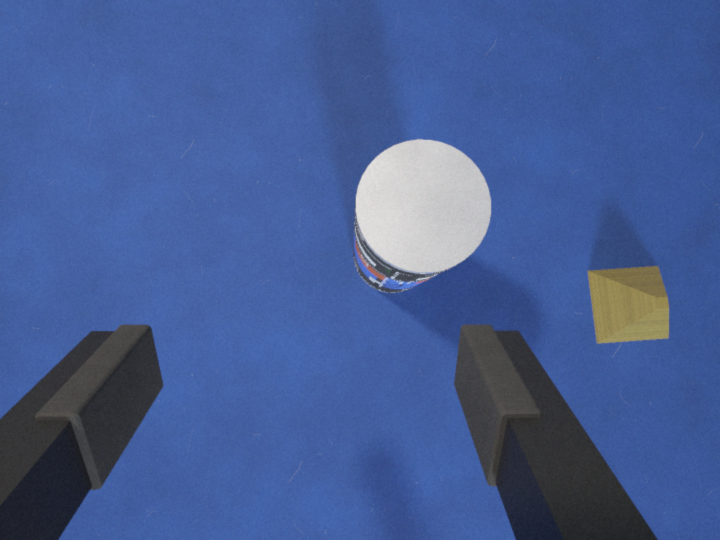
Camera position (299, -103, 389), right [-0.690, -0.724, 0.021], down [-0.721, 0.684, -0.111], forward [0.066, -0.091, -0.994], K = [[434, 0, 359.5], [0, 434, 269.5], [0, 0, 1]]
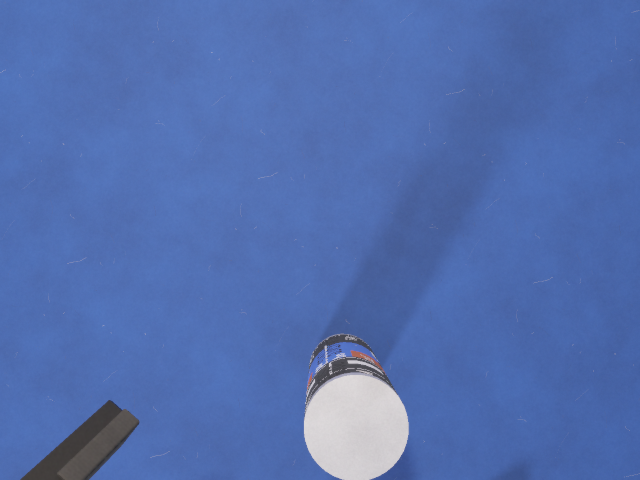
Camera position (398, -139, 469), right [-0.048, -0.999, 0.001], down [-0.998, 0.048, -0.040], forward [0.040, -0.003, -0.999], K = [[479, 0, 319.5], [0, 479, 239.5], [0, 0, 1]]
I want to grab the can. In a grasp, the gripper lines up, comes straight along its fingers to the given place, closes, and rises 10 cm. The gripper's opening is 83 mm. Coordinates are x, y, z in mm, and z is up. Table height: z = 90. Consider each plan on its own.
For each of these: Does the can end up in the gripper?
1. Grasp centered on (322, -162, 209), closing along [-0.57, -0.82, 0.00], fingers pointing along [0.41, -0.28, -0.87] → Yes.
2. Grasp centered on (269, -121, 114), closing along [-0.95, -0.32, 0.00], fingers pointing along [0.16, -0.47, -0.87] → No.
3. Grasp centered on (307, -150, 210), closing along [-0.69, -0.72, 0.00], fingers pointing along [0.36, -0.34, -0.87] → Yes.
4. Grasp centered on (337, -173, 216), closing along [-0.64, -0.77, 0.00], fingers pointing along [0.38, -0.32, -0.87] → No.
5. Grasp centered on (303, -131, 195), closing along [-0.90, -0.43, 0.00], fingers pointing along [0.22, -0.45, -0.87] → No.
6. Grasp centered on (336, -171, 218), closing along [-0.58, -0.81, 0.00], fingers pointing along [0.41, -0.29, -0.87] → No.
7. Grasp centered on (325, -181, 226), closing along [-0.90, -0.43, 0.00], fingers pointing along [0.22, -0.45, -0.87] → No.
